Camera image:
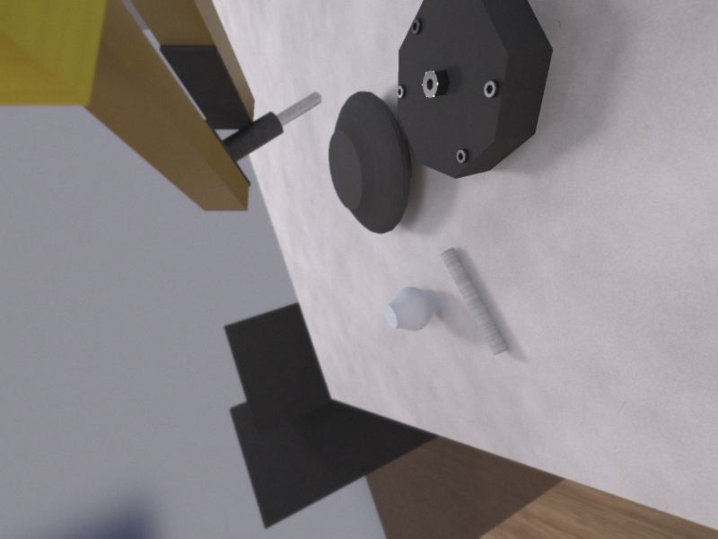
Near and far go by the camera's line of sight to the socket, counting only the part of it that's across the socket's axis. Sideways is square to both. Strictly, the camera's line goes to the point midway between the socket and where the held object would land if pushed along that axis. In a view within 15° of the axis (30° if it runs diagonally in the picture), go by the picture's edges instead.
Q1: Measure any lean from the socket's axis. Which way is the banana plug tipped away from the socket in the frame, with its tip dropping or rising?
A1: rising
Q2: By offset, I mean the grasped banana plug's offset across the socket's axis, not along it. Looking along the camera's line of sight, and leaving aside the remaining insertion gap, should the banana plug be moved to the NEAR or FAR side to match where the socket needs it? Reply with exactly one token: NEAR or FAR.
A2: FAR
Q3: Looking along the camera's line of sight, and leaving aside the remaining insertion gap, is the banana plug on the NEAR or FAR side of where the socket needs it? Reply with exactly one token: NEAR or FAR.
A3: NEAR
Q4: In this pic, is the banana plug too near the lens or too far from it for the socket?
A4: Too near
